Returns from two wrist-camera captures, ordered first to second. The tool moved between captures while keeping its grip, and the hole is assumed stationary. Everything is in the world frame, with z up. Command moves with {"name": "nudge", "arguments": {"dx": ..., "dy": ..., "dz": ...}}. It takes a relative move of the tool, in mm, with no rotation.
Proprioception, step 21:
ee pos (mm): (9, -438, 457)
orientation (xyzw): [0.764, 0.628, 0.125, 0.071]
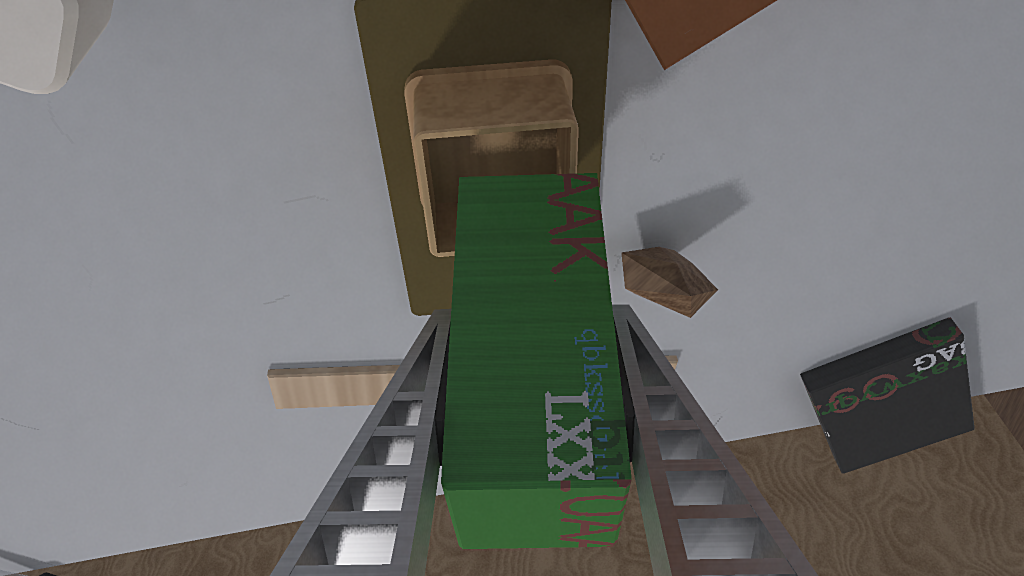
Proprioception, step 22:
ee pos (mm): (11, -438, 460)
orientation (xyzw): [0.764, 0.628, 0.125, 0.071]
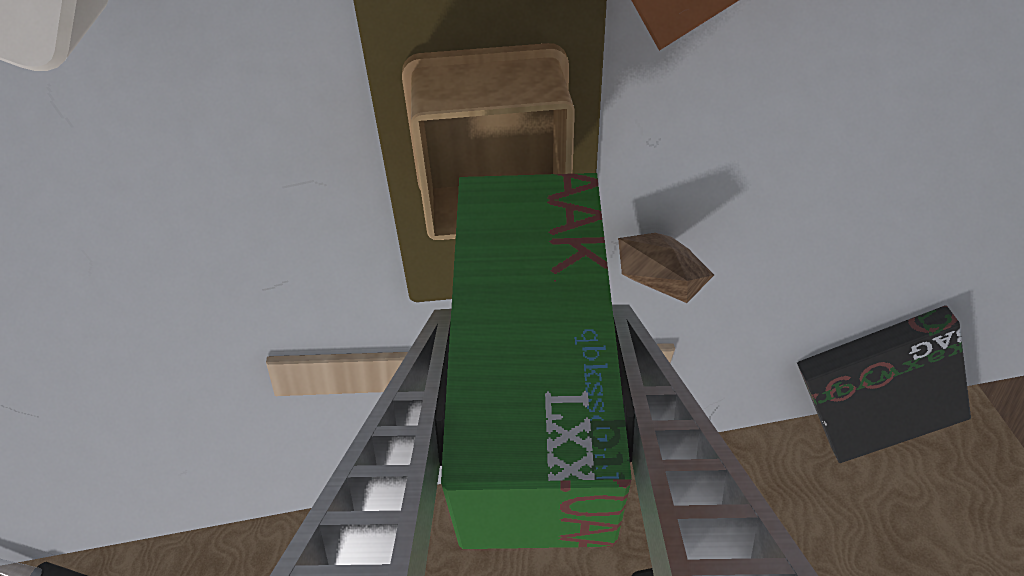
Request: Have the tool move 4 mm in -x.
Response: {"name": "nudge", "arguments": {"dx": -4, "dy": 0, "dz": 0}}
